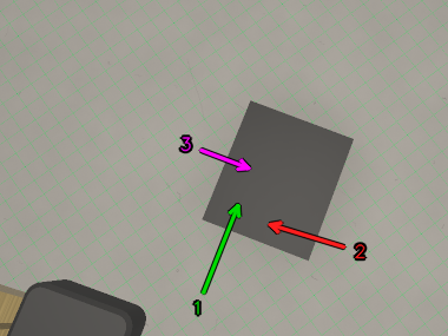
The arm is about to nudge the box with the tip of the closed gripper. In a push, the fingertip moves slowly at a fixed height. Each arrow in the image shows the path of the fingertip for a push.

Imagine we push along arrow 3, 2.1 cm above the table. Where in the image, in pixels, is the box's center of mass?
(279, 181)

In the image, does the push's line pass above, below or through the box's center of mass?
Through it

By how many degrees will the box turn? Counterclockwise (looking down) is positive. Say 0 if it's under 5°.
0
